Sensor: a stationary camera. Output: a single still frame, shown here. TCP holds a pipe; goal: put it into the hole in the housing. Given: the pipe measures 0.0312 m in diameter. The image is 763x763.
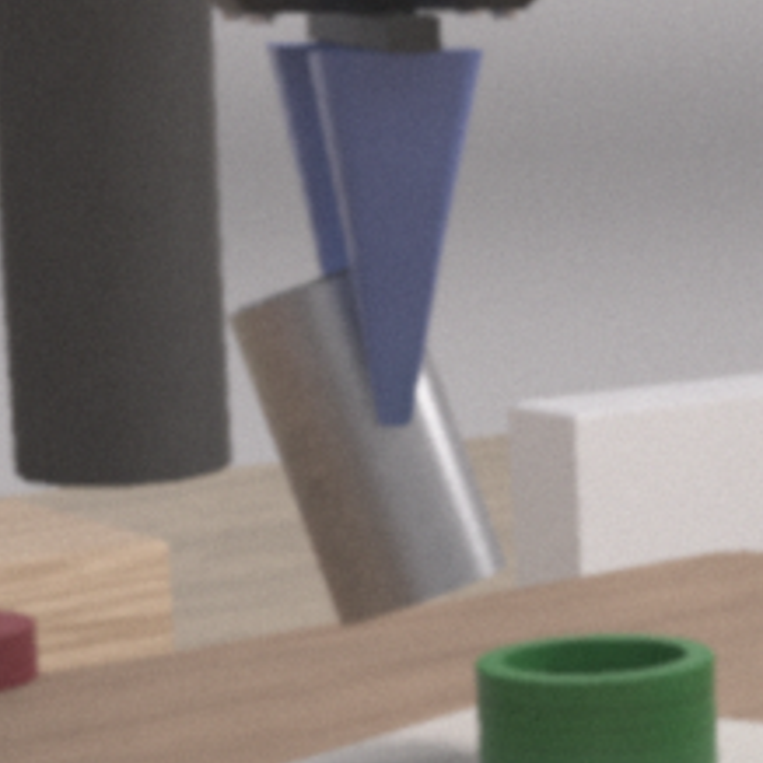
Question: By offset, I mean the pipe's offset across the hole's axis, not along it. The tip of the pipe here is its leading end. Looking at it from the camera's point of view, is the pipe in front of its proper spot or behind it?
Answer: behind

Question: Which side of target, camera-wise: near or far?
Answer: Far.

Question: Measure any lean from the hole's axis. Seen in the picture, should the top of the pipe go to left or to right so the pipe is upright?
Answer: right

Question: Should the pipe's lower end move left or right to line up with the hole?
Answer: Right

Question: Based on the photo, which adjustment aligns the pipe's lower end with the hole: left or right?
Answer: Right

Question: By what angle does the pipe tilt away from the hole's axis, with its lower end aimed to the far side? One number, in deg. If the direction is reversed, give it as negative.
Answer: -5

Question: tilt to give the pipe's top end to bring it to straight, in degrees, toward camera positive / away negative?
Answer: +5°
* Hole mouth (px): (594, 656)
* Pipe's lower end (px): (424, 594)
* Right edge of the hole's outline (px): (687, 651)
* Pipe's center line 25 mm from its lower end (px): (375, 460)
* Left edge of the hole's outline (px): (501, 660)
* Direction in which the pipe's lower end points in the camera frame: [0.34, 0.94, 0.08]
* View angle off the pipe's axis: 85°
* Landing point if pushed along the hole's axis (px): (426, 632)
